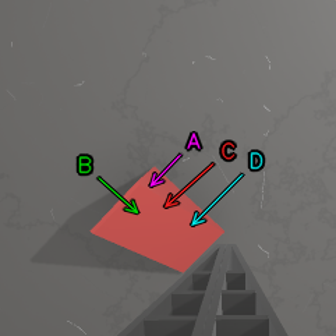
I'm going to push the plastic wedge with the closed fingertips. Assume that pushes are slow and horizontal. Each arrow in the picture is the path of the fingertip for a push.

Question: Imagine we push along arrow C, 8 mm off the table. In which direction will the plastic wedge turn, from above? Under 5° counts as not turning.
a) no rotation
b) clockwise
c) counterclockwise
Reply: a
